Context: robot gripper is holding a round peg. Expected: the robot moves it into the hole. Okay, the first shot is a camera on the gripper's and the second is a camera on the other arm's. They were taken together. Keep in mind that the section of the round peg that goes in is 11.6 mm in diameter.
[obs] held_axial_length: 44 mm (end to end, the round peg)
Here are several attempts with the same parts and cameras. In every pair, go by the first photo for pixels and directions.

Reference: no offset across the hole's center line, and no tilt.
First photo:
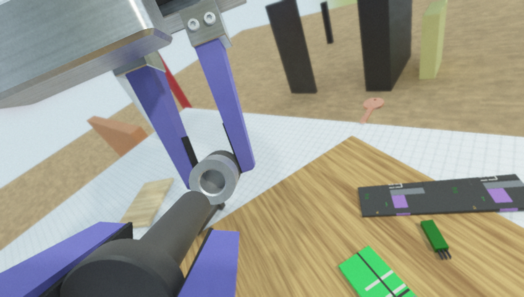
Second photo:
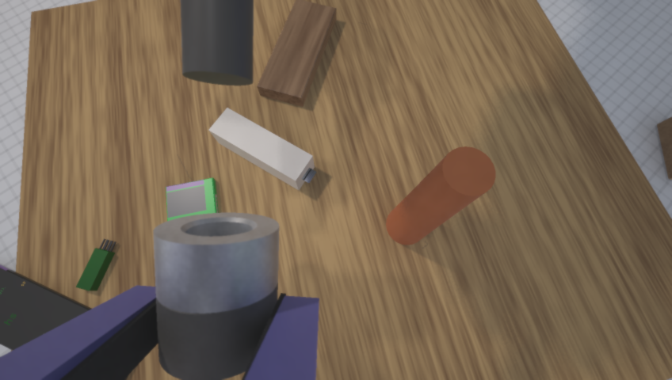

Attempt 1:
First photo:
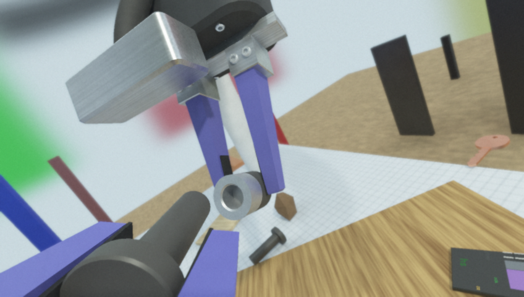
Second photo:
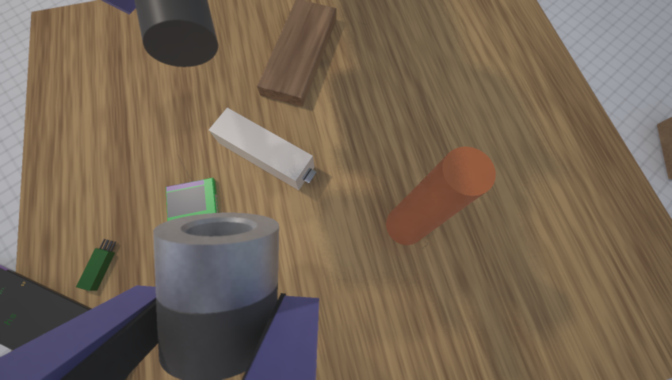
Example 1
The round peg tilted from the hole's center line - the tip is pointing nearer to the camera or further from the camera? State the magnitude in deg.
Further, 19°
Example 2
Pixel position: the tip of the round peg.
[194, 206]

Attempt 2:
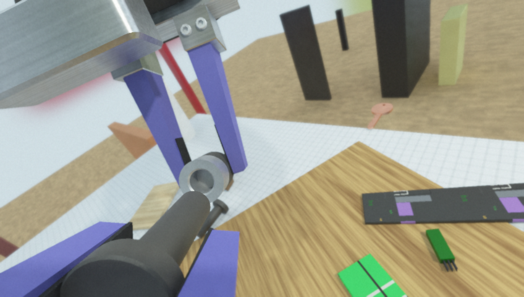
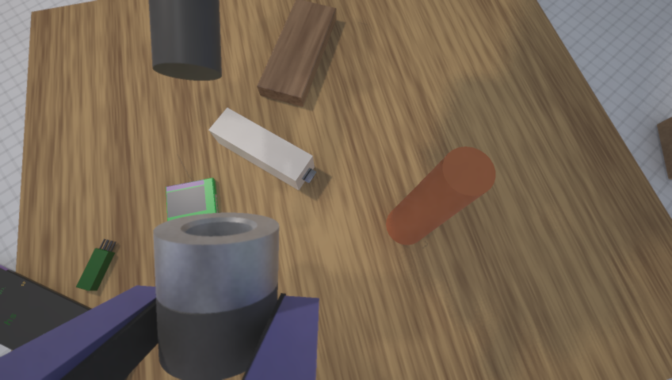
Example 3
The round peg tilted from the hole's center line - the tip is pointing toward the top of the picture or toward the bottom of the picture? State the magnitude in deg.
Up, 2°
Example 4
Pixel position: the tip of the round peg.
[194, 206]
